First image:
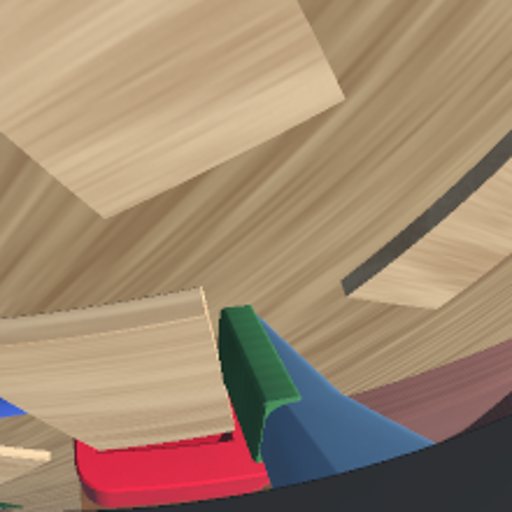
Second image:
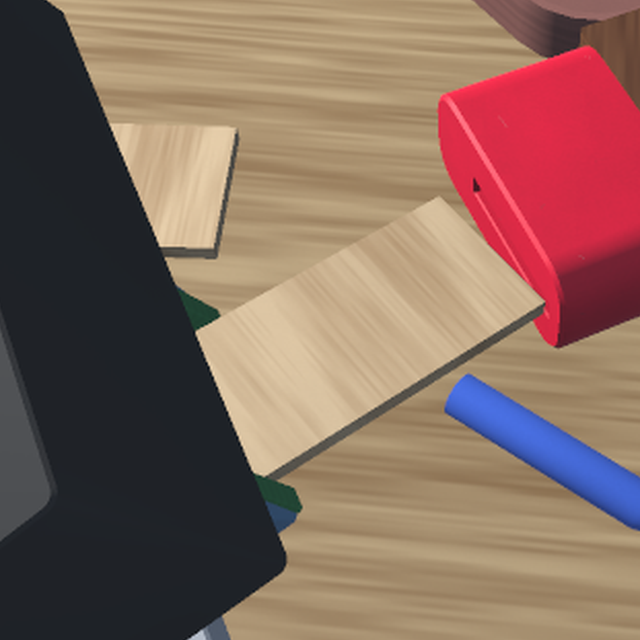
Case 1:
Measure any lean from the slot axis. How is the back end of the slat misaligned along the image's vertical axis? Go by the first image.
Tilted down

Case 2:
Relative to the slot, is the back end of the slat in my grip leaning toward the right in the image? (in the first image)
No
